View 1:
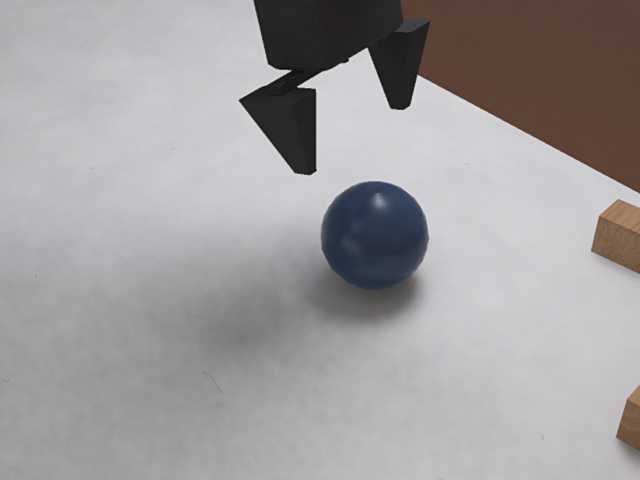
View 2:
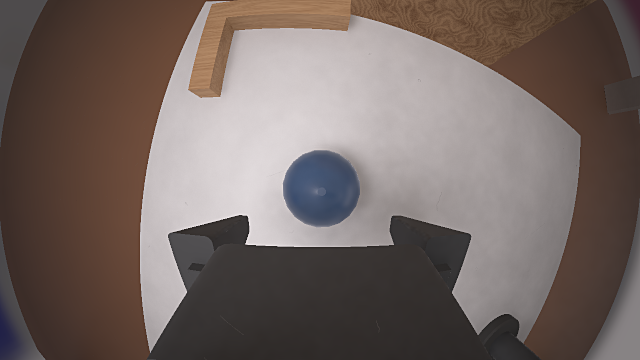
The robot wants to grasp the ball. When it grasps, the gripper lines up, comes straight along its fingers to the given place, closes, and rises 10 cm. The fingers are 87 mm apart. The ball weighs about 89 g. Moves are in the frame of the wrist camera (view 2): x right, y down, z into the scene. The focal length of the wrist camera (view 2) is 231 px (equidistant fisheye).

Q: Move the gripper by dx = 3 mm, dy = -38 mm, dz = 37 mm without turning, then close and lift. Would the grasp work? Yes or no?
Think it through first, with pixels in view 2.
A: Open fingertips: [266, 165] and [379, 165]
Their height above the table: 55 mm
Way in: clear.
The fingers overlap it by 10 mm from their tips.
They meet a corner or a slope.
That's too steep for friction to hold.
Answer: No

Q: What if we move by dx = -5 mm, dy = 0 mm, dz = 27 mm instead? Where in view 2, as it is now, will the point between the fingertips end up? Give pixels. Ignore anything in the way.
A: [313, 217]

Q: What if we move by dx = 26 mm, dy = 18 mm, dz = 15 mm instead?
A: [358, 246]
